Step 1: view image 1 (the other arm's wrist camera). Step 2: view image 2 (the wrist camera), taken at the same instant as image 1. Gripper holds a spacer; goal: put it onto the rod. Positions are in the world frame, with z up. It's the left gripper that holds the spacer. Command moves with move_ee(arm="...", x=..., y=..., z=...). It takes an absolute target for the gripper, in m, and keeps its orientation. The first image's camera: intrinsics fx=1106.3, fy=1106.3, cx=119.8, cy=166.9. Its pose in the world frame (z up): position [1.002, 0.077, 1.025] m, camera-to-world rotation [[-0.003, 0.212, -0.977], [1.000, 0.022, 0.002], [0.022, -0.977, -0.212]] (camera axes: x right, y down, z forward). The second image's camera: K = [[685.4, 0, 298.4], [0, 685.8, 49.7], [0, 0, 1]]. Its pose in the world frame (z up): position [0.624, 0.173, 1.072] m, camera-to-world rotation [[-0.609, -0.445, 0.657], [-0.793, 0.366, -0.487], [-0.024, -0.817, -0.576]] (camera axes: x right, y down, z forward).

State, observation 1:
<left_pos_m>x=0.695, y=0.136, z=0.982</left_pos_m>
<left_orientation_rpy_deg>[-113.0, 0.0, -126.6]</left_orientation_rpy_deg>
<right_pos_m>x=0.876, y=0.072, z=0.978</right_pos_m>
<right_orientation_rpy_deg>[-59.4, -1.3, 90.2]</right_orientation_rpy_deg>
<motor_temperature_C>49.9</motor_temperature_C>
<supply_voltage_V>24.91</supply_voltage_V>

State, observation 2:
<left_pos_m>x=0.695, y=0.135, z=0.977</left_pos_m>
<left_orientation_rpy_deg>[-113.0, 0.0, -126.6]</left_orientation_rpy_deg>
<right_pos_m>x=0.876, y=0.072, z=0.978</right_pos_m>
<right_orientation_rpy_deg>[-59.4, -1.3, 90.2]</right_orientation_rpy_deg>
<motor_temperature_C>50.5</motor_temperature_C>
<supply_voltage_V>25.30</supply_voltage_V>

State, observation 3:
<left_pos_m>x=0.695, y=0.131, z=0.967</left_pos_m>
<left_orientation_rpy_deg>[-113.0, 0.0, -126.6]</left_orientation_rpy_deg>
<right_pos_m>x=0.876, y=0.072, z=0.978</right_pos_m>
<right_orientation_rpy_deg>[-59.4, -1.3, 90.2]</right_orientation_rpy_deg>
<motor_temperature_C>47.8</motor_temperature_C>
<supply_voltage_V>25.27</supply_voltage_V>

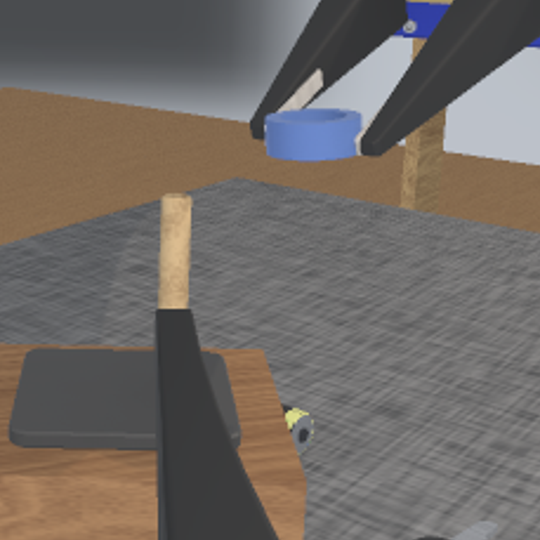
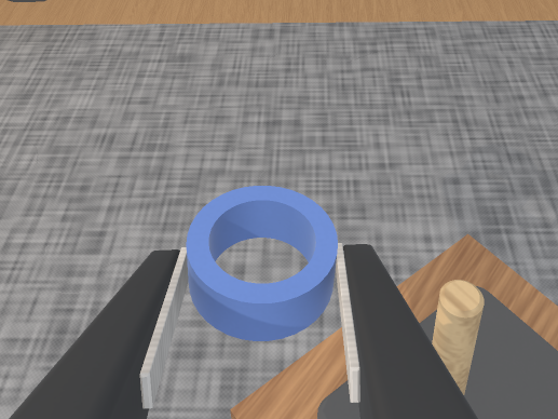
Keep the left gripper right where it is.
move_ee(arm="left", x=0.695, y=0.131, z=0.967)
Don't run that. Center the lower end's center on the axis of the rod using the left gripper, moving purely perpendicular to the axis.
move_ee(arm="left", x=0.677, y=0.094, z=0.967)
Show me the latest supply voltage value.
25.27 V
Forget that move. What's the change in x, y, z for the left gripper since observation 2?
x=0.000, y=-0.004, z=-0.010
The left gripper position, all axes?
x=0.695, y=0.131, z=0.967
